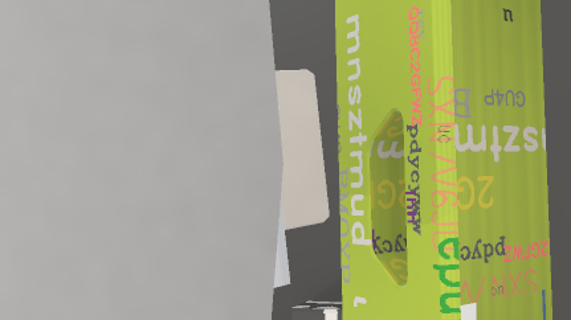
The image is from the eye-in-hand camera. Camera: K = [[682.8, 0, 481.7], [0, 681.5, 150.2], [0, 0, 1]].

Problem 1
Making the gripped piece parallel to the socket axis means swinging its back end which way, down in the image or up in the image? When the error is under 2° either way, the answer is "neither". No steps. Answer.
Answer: up
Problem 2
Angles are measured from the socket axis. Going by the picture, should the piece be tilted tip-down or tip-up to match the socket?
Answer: tip-down
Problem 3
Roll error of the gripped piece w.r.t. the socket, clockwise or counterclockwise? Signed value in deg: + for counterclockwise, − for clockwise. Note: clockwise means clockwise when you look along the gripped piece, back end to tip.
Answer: -2.1
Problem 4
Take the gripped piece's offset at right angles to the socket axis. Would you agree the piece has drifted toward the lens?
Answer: No
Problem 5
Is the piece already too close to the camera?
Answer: No
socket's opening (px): (385, 198)
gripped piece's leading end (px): (311, 146)
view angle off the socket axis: 56.8°
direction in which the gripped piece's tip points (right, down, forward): [0.74, -0.11, 0.66]
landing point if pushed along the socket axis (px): (351, 146)
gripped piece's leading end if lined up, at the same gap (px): (343, 200)
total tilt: 6.4°
